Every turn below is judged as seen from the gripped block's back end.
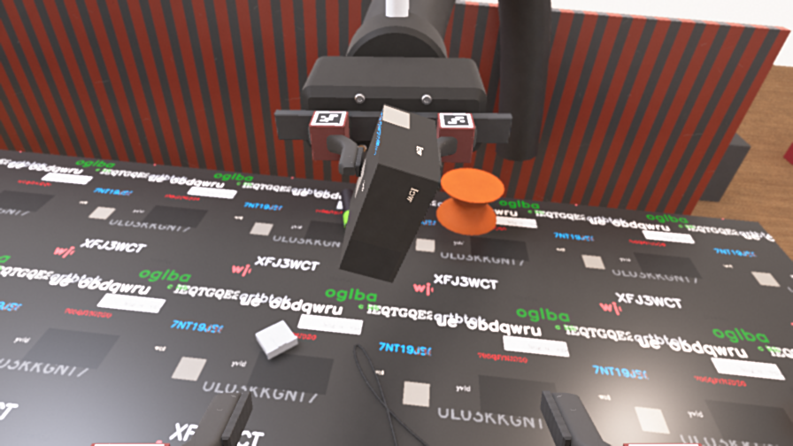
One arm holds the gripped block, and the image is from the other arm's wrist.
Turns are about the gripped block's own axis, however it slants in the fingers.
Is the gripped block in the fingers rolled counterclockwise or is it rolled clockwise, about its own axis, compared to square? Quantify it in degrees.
counterclockwise, 19°
